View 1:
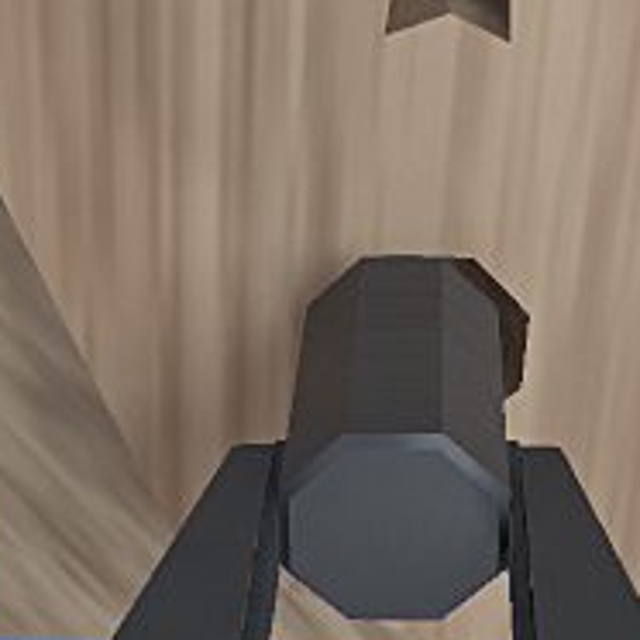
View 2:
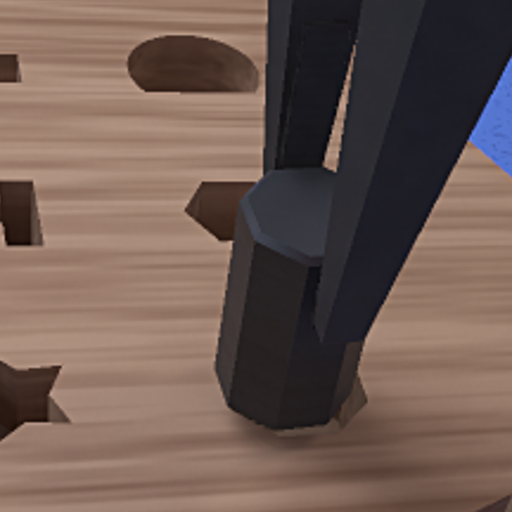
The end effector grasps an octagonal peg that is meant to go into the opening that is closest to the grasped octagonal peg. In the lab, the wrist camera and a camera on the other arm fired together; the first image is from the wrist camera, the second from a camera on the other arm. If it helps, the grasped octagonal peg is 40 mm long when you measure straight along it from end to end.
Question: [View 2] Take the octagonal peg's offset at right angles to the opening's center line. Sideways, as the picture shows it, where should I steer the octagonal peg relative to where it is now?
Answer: Further right
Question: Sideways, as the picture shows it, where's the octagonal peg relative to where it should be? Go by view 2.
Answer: Too far left
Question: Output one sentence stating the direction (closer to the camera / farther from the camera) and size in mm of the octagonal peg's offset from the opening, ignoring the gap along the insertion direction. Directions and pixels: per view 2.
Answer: The octagonal peg is 3.6 mm closer to the camera.
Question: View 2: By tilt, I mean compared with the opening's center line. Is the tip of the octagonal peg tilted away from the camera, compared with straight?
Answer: Yes
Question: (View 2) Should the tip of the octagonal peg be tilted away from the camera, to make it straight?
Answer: No
